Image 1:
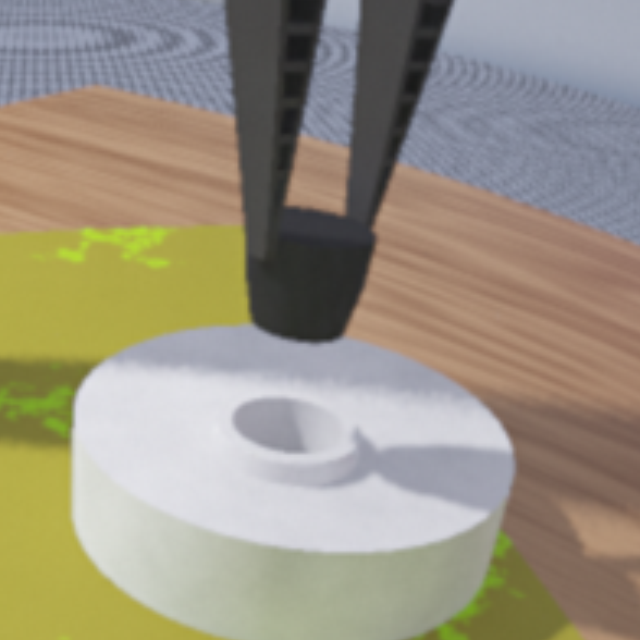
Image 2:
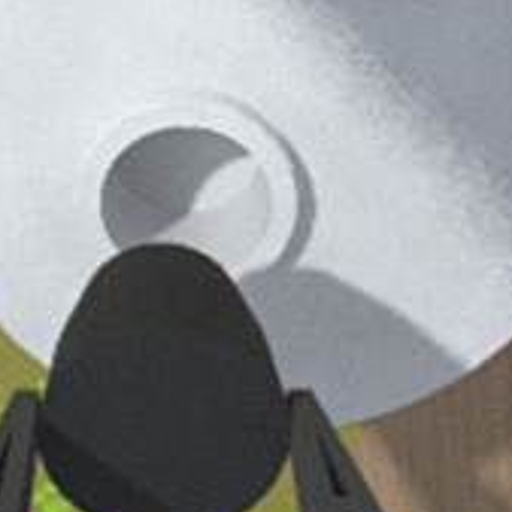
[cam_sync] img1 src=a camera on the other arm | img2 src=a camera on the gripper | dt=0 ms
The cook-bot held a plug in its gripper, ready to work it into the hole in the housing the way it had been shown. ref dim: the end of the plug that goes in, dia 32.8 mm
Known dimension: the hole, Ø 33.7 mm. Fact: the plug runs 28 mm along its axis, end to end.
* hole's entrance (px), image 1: (288, 424)
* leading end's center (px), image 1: (297, 323)
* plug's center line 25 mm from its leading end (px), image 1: (310, 238)
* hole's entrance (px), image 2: (185, 205)
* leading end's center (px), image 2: (160, 314)
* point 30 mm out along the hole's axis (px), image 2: (184, 291)
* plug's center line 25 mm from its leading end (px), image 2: (163, 419)
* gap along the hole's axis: 34.1 mm
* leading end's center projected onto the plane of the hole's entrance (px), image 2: (165, 213)
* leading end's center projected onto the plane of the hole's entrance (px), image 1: (283, 430)
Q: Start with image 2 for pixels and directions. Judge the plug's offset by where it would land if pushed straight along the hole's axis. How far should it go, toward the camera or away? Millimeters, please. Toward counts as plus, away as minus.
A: +1.8 mm
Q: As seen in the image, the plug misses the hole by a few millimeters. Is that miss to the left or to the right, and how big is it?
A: To the left, 3.8 mm
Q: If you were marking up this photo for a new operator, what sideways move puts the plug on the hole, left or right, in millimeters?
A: Right, 3.8 mm
